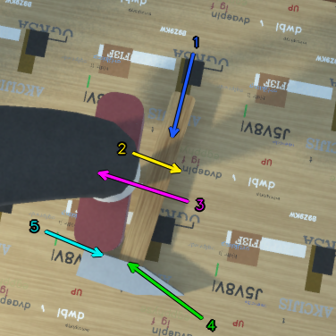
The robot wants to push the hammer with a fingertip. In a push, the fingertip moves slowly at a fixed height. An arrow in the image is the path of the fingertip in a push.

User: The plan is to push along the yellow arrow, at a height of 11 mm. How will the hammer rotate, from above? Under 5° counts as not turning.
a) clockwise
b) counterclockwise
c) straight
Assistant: a
